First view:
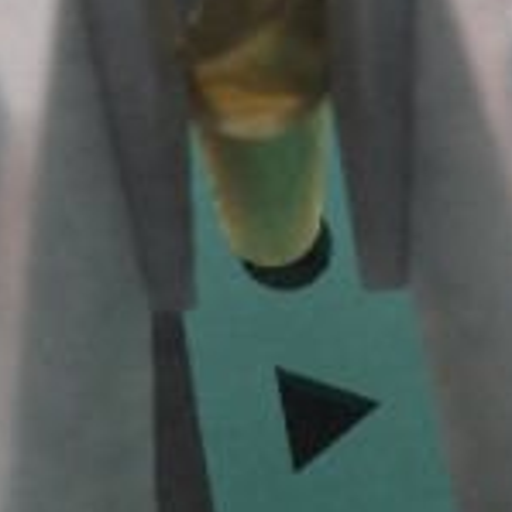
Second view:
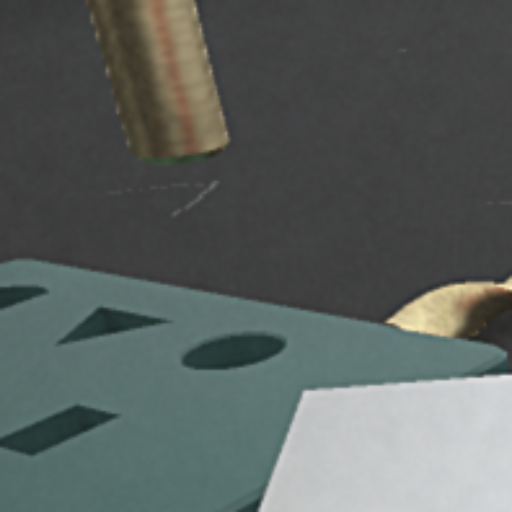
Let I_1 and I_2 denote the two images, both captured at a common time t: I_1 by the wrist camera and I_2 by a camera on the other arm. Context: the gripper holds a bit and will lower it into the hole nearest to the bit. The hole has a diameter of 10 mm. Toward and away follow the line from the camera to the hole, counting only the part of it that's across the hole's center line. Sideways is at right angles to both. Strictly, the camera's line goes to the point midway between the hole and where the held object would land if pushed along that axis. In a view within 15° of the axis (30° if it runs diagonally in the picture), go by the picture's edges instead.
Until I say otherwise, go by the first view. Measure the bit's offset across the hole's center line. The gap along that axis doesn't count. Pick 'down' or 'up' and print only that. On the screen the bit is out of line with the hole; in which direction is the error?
down

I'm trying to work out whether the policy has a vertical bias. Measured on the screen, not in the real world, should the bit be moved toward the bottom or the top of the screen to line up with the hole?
Top

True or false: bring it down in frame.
False

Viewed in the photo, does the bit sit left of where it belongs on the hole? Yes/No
Yes

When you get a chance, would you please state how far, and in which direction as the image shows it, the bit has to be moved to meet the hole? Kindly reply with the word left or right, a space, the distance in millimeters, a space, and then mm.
right 1 mm

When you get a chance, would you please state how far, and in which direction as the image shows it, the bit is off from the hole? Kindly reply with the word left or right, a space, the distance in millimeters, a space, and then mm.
left 1 mm
